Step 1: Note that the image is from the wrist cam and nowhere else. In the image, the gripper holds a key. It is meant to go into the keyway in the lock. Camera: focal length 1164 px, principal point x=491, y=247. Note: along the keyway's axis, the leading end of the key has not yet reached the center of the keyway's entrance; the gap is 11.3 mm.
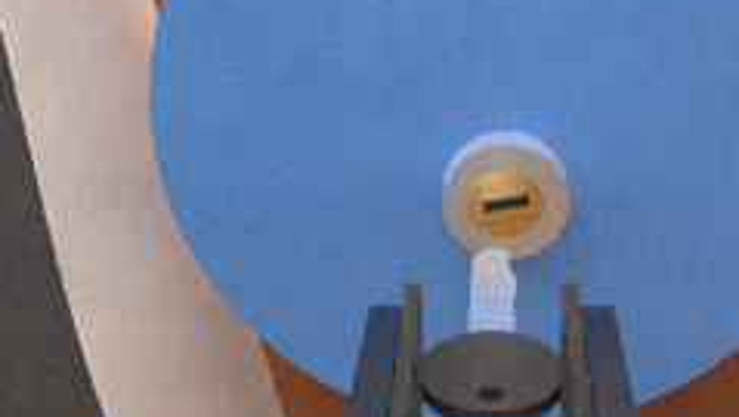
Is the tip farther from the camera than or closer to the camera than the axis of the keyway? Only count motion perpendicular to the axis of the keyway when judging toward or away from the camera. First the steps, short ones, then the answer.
Tip at x=497, y=252, keyway at x=506, y=203
Gap along the axis ≈ 11.3 mm
Pushed straight in, it lands at x=497, y=225
Its miss has a component of 22.0 px farther from the camera
Scale that way ≈ 4.81 px/mm
Offset = 22.0 / 4.81 = 4.6 mm
Answer: Farther

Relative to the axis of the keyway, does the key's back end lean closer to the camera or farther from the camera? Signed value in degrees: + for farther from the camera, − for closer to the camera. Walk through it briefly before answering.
Tip at x=497, y=252
30 mm back along its center line: x=493, y=343
If it were straight, that would be at x=496, y=337
The difference has a component of 5.9 px farther from the camera
At about 5.44 px/mm, that's 5.9 / 5.44 = 1.1 mm
Its back end leans asin(1.1 / 30) = 2° that way, so its tip points closer to the camera
Answer: 2

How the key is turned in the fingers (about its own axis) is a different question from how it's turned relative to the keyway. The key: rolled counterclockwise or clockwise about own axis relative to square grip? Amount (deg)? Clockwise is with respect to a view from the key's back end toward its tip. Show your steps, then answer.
Across its tip, its midline runs from x=490, y=252 to x=504, y=252
Square in the fingers, that would run from x=490, y=252 to x=504, y=252
So it's rolled about 0°
Answer: 0 degrees

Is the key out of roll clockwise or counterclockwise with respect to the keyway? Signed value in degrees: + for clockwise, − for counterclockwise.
10
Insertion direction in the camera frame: [0.01, -0.44, 0.90]
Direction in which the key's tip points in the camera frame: [0.03, -0.48, 0.88]
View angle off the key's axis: 29 degrees
